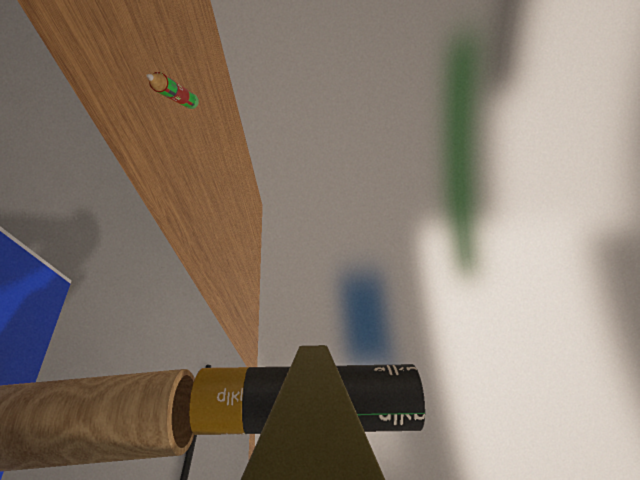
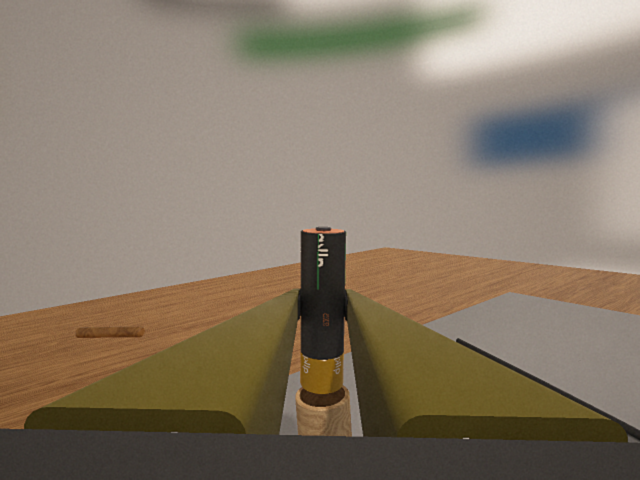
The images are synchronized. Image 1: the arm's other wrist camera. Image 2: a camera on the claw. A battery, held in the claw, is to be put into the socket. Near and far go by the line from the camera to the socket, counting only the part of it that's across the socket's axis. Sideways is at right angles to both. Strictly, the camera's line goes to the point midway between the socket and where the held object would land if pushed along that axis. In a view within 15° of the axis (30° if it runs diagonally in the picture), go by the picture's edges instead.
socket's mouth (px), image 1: (185,410)
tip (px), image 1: (199,400)
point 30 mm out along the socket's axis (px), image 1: (288,400)
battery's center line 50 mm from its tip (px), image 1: (366,397)
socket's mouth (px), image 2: (322,393)
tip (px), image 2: (321,382)
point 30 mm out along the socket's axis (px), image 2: (317,324)
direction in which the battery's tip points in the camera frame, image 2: [-0.01, 0.99, 0.13]
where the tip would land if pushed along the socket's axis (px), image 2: (322,389)
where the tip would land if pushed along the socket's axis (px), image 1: (189,401)

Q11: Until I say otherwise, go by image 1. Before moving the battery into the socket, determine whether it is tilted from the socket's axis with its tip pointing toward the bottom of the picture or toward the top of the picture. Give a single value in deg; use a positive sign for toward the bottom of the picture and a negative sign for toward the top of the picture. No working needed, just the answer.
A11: -4

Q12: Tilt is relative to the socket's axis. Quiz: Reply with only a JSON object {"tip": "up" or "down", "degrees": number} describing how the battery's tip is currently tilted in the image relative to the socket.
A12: {"tip": "up", "degrees": 4}

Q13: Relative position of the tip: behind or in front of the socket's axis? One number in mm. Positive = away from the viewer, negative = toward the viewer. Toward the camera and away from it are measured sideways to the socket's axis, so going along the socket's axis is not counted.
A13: 3

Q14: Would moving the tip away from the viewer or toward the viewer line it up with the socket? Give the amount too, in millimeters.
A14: toward, 3 mm

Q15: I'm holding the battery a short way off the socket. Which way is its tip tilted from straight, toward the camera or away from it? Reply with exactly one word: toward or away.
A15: toward

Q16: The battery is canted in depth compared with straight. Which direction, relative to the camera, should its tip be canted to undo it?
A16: Away from the camera

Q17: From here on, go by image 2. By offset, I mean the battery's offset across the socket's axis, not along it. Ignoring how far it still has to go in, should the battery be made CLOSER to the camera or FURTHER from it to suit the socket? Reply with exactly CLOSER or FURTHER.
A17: CLOSER
